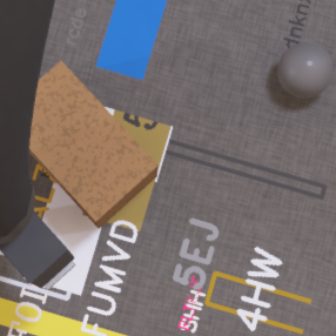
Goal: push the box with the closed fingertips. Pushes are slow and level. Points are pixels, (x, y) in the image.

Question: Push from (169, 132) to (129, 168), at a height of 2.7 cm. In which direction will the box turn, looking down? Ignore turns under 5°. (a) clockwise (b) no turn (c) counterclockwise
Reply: a
